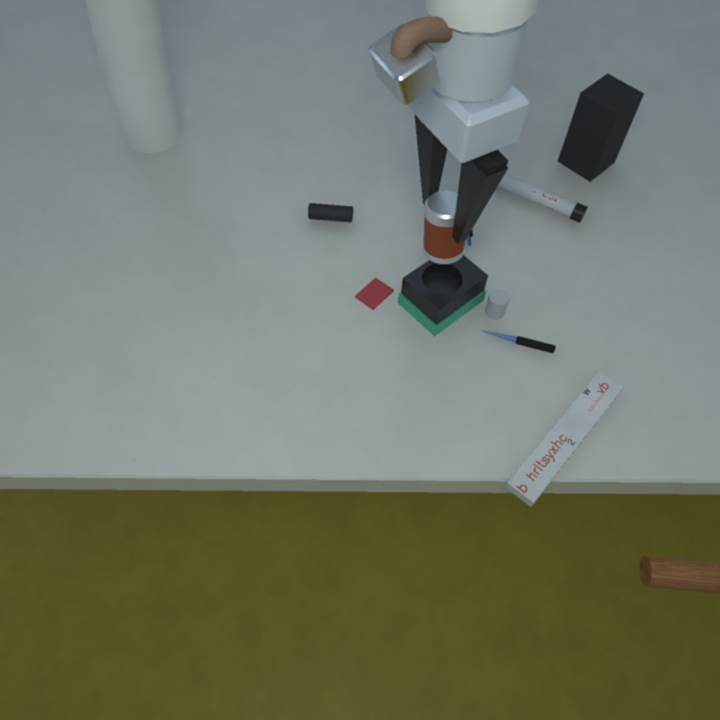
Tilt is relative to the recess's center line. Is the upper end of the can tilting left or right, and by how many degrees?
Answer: Left, 5 degrees
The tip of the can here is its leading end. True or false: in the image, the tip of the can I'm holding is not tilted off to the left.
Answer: True
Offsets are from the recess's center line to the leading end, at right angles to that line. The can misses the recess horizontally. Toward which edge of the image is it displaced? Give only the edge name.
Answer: left
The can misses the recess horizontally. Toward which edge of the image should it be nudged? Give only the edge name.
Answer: right
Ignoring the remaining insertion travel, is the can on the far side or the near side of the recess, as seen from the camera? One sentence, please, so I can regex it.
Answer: It is on the near side.
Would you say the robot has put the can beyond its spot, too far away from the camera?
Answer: No
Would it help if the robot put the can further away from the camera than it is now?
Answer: Yes
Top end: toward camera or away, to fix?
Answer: toward
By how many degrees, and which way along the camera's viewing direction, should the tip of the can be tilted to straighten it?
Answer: 5° away from the camera
